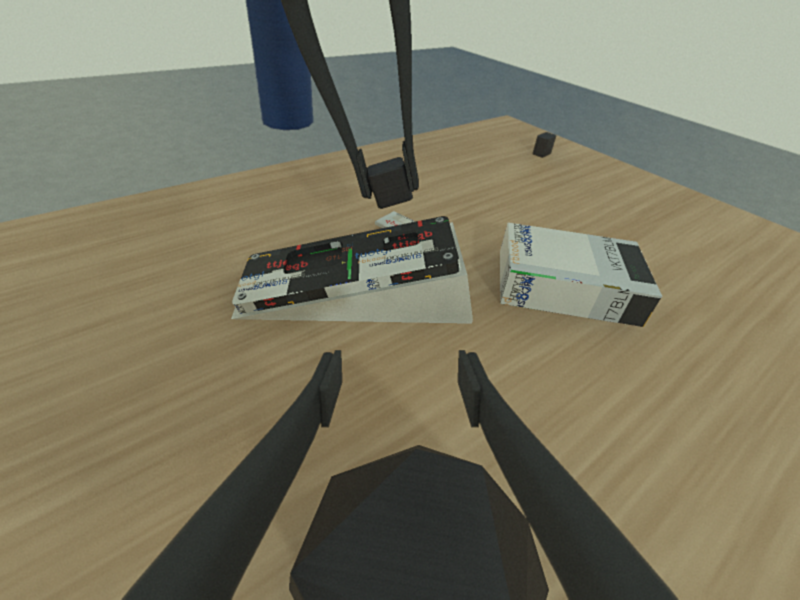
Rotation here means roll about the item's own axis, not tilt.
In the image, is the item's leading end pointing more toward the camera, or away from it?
Away

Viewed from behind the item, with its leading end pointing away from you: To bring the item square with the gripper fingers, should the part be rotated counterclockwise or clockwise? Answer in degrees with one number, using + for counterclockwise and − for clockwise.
-9.1
